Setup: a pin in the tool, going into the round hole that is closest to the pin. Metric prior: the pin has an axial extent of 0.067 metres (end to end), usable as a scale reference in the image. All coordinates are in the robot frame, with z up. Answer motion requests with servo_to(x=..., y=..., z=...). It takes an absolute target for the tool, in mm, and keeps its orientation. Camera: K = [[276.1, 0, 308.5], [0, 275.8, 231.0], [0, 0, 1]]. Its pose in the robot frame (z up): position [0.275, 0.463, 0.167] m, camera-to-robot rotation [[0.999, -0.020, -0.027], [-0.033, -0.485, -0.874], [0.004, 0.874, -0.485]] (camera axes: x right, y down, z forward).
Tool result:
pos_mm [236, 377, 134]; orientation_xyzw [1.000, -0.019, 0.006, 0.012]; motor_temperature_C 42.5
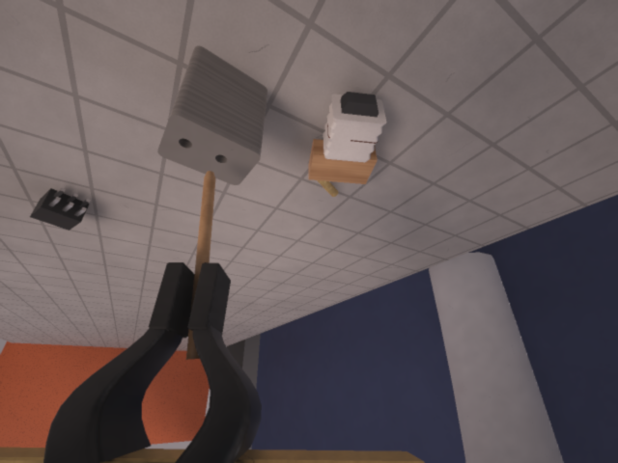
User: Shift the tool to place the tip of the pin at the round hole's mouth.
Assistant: servo_to(x=238, y=375, z=124)

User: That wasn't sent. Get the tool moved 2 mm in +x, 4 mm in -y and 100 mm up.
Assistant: servo_to(x=238, y=373, z=234)
